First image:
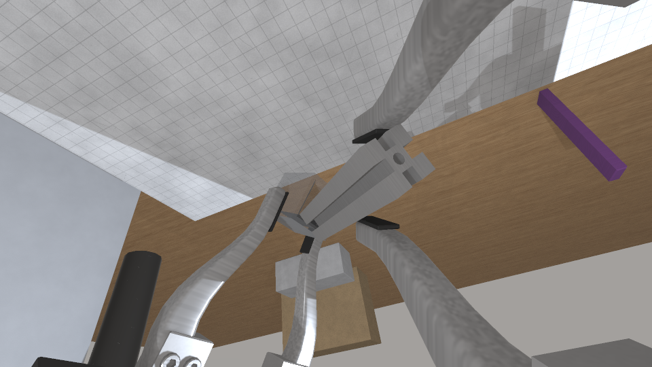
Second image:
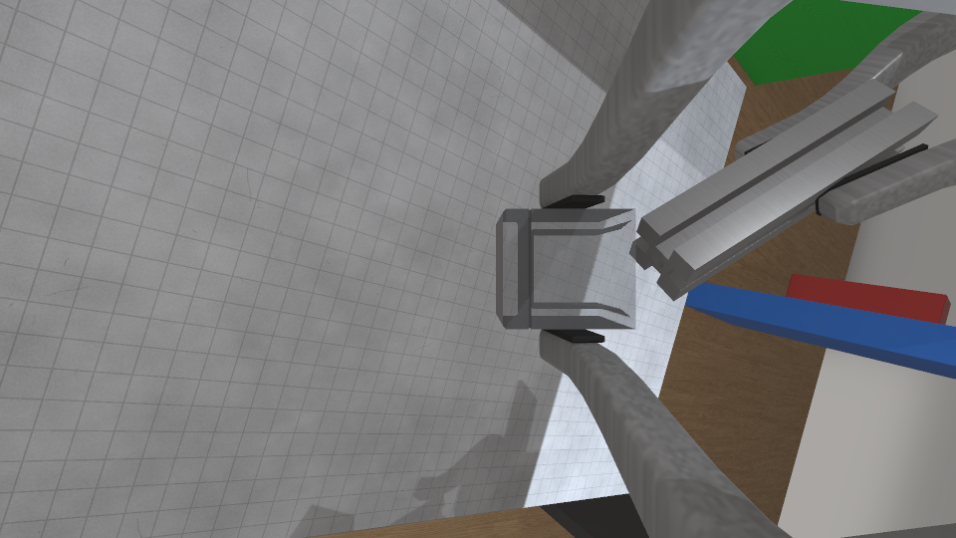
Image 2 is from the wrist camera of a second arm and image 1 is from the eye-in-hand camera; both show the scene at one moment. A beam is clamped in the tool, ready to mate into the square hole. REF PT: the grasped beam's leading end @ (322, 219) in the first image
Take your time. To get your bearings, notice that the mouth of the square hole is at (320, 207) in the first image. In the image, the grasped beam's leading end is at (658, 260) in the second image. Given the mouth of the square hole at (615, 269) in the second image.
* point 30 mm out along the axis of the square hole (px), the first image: (368, 214)
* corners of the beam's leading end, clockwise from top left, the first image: (299, 214), (325, 197), (344, 223), (319, 242)
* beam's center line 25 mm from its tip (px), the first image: (341, 204)
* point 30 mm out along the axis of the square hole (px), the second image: (744, 269)
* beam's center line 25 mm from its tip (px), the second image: (747, 205)
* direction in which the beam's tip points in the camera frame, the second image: [-0.86, 0.50, -0.13]
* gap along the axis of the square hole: 7.2 mm
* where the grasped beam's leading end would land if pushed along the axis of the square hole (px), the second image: (624, 260)
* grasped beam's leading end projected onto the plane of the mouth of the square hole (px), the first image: (312, 217)

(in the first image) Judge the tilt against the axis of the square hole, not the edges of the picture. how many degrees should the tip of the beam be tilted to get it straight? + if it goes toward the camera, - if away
+26.2°

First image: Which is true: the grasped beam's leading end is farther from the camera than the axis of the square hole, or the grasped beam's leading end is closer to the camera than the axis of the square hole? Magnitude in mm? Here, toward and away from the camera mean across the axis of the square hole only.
3.9 mm closer

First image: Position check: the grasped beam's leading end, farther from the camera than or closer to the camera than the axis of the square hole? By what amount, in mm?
3.9 mm closer

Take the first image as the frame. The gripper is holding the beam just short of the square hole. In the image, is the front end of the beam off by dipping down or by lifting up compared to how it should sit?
down

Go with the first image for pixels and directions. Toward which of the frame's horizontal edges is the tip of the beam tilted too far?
Toward the bottom edge

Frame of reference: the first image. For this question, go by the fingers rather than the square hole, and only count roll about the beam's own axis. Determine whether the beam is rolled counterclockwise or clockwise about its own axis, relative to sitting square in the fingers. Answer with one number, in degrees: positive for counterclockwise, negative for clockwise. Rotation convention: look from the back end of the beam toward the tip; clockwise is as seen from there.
29.3

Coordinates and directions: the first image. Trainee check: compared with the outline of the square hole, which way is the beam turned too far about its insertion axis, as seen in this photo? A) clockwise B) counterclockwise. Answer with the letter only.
A

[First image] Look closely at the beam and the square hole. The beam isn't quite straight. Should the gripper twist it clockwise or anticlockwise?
anticlockwise

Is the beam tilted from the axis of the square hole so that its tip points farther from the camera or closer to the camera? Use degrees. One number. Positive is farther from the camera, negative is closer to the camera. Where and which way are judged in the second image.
-8.1
